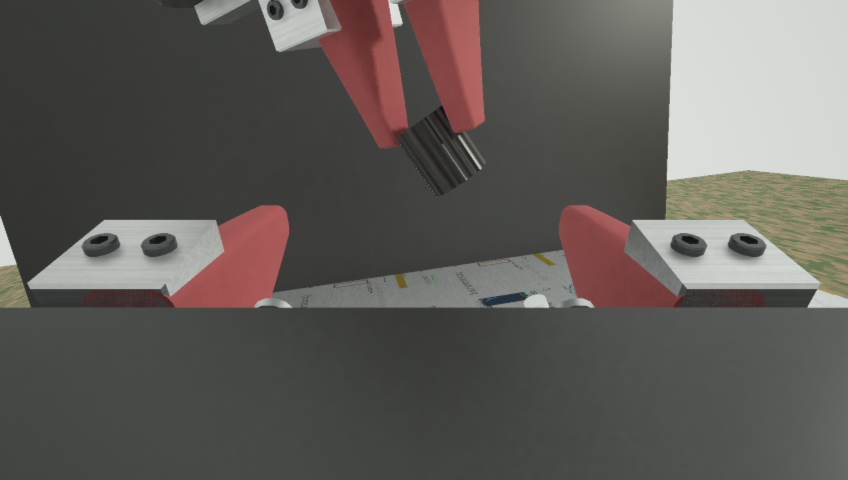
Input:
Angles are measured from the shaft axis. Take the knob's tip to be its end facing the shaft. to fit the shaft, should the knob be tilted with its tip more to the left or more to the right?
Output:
left

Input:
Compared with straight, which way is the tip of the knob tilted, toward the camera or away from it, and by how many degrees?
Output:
Toward the camera, 6°

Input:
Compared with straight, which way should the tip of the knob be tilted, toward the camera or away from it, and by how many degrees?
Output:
Away from the camera, 6°

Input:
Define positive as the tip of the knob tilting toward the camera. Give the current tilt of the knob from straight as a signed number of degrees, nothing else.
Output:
6

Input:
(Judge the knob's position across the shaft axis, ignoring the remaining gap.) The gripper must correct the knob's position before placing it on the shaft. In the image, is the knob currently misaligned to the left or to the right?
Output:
To the left

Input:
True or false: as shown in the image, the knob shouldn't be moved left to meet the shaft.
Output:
True

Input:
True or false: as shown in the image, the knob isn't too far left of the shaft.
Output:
False
